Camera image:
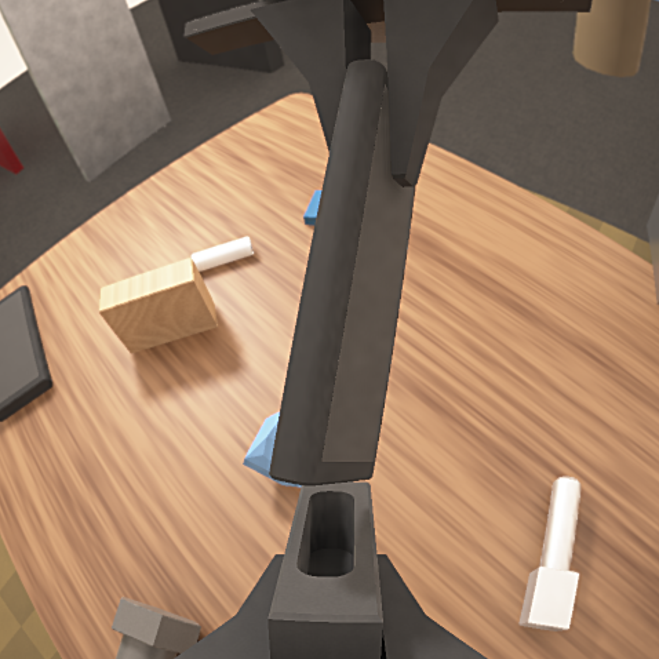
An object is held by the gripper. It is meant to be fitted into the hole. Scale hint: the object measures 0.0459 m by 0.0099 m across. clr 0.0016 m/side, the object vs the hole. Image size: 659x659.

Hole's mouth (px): (329, 527)
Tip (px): (327, 478)
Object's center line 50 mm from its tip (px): (362, 272)
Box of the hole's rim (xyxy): [297, 491, 354, 576]
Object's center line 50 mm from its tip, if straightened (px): (329, 258)
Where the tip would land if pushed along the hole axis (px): (327, 542)
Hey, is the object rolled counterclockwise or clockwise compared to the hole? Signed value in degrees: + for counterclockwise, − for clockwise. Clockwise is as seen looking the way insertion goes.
-21
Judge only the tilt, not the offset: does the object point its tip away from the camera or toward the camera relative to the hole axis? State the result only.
Toward
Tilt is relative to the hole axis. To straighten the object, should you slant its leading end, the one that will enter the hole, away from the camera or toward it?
away
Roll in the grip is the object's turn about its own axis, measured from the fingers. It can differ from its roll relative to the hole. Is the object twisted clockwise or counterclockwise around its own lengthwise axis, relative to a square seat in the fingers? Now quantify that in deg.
Clockwise, 1 degree
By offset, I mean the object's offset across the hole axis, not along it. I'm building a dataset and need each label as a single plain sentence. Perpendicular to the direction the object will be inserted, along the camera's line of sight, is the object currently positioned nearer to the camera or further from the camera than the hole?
It is positioned nearer to the camera.
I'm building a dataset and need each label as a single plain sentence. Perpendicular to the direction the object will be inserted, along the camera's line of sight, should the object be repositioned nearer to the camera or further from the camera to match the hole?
It should be repositioned further from the camera.
